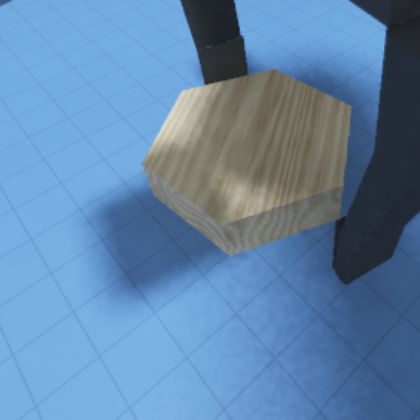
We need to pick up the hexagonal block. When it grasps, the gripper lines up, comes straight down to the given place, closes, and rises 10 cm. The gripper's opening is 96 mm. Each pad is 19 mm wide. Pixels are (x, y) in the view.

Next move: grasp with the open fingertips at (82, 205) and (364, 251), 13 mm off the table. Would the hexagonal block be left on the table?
Yes
